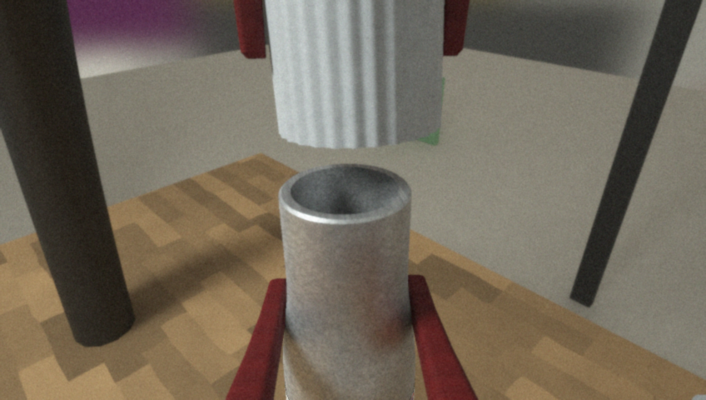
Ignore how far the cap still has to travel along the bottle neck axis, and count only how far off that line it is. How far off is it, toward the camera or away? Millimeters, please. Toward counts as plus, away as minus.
-7.8 mm

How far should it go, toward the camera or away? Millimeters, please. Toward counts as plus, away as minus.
+7.8 mm

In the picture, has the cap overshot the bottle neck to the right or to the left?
It has overshot to the right.

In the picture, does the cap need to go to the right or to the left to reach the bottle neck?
It needs to go to the left.

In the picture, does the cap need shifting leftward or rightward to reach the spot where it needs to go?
It needs shifting leftward.

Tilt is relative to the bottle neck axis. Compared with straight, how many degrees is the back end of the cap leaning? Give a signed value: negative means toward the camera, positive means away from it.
+5°

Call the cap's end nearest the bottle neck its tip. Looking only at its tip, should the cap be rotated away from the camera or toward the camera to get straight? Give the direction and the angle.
Away from the camera, 5°

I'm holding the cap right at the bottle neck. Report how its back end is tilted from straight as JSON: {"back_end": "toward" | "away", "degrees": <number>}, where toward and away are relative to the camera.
{"back_end": "away", "degrees": 5}

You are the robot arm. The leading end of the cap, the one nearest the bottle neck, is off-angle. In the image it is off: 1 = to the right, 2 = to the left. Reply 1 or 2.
1

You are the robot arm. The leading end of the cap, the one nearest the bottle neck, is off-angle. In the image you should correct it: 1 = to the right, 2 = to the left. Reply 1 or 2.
2

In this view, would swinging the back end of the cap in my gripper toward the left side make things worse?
Yes
